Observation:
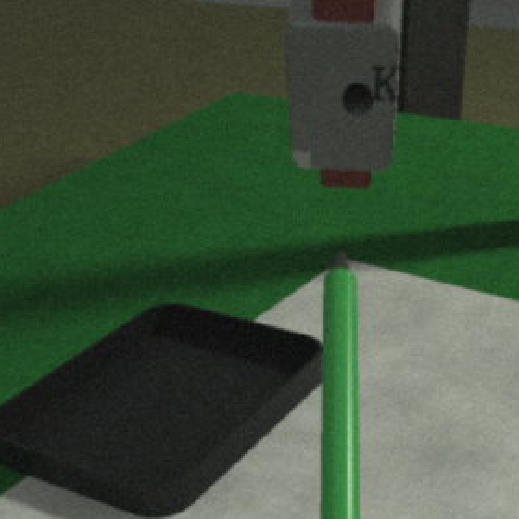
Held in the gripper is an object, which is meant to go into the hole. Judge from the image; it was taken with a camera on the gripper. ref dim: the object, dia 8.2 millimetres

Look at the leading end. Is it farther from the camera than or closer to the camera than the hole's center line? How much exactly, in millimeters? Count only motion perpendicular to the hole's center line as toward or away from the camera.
farther, 4.5 mm
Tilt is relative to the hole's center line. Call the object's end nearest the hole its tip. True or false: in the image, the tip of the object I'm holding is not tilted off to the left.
False
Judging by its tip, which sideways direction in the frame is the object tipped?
Left
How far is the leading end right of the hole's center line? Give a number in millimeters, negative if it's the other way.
0.0
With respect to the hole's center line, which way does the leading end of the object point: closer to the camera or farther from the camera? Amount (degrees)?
closer, 1.2°
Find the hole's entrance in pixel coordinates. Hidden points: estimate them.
(357, 99)
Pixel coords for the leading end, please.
(340, 248)
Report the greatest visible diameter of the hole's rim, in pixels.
33 px
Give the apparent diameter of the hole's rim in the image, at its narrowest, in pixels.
31 px
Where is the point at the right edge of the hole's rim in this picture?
(373, 102)
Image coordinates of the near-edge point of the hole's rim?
(359, 83)
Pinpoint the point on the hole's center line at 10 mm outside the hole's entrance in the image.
(355, 120)
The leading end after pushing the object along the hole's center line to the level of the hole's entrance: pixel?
(355, 116)
